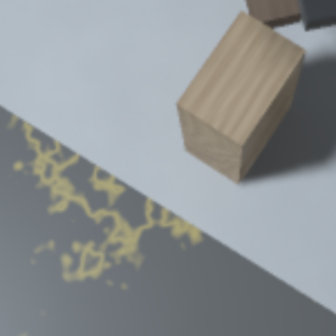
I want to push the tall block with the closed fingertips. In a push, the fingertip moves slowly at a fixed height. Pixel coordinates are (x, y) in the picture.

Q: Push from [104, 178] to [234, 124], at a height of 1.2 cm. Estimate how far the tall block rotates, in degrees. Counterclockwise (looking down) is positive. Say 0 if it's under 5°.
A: 0
